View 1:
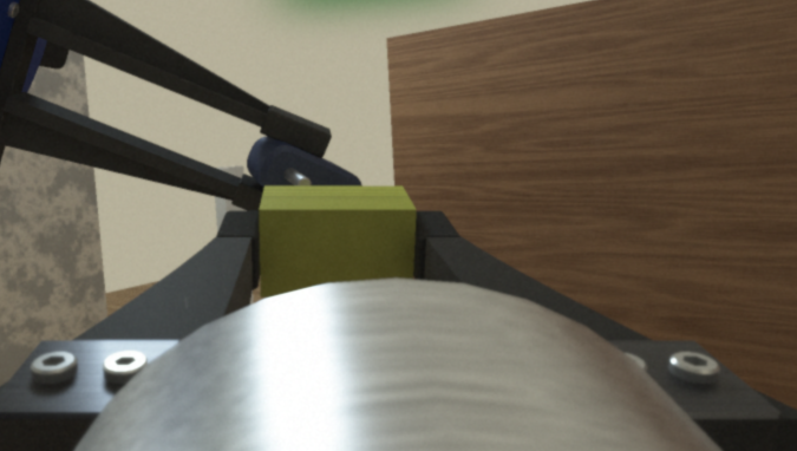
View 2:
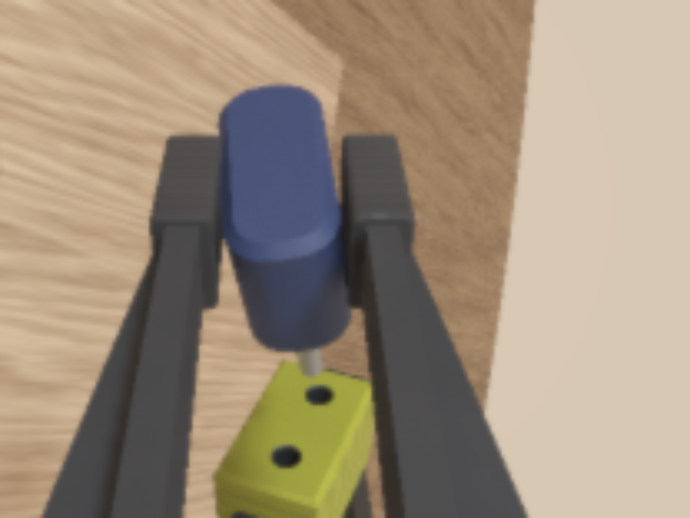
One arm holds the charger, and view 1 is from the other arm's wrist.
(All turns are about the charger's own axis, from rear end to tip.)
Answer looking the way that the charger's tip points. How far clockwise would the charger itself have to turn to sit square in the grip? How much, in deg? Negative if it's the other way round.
4.4
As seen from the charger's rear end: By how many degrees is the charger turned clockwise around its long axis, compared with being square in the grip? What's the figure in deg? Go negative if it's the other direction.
-4.4
